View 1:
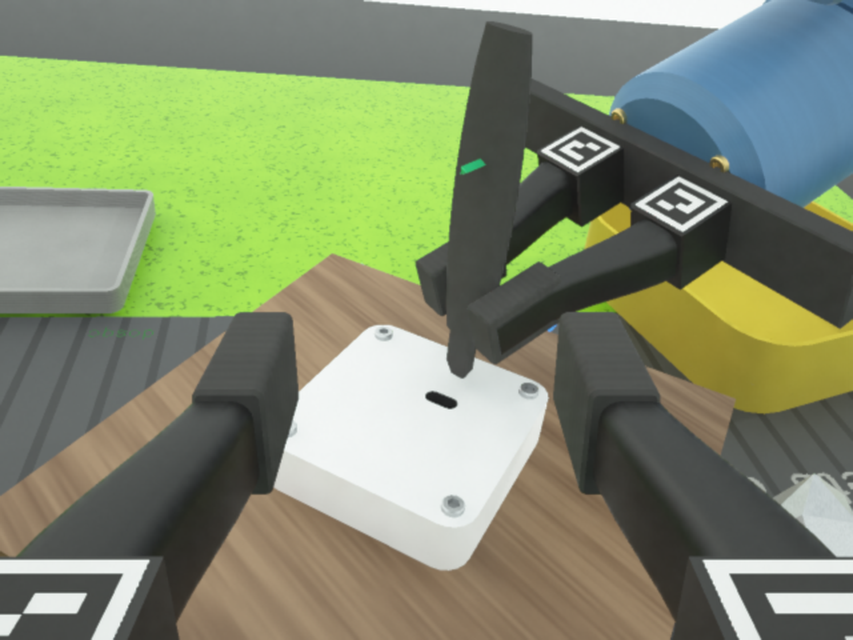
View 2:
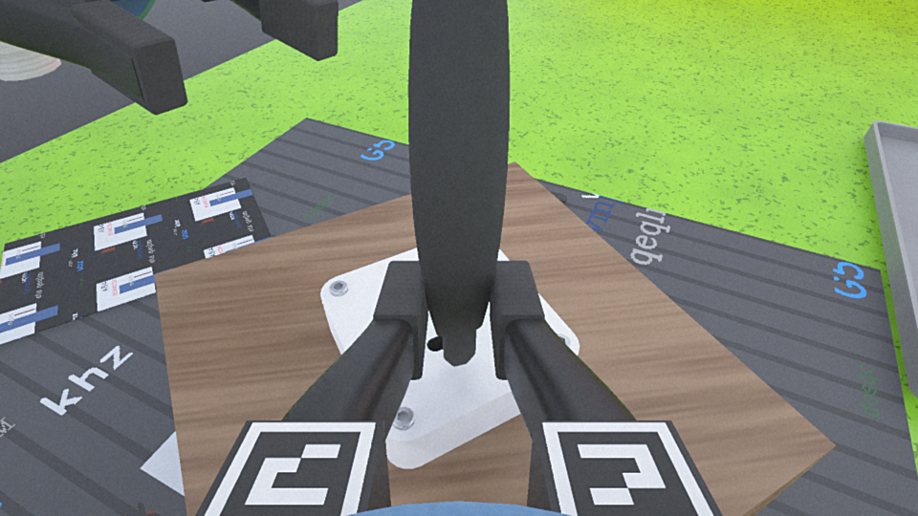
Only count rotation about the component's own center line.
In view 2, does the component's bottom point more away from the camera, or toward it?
Away
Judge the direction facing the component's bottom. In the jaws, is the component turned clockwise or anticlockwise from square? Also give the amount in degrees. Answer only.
16 degrees clockwise
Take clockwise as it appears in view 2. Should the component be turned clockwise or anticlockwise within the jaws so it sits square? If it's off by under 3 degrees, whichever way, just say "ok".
Clockwise
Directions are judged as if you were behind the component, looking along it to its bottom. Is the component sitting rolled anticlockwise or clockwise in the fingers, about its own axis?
Anticlockwise
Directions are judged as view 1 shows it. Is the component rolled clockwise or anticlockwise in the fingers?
Anticlockwise
